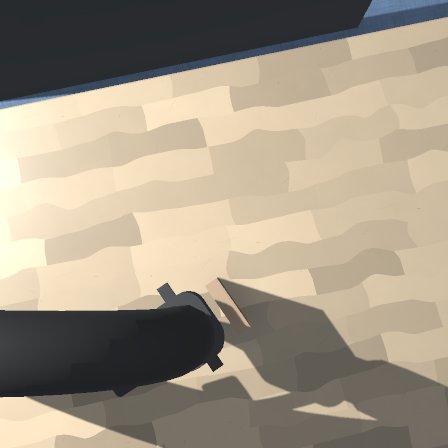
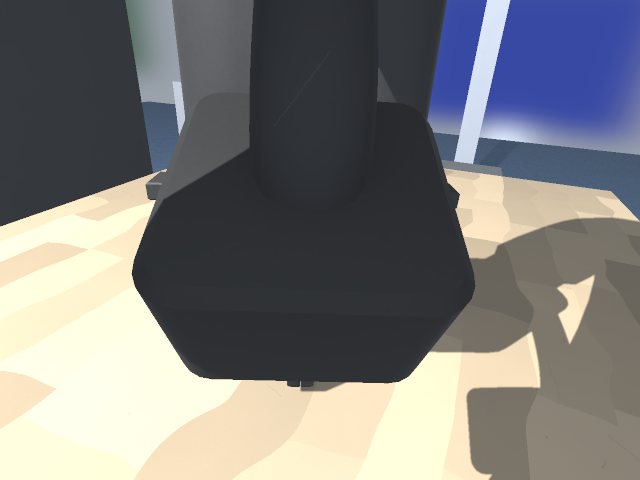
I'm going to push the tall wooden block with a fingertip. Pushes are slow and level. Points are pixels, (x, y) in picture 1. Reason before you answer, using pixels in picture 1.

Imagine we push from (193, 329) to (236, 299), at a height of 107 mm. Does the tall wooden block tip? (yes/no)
Center of mass: (227, 303)
The push is 107 mm up, and the edge of the base is 7 mm past the center of mass.
Tipping takes table friction over about 0.1, and most tables have more.
Answer: yes
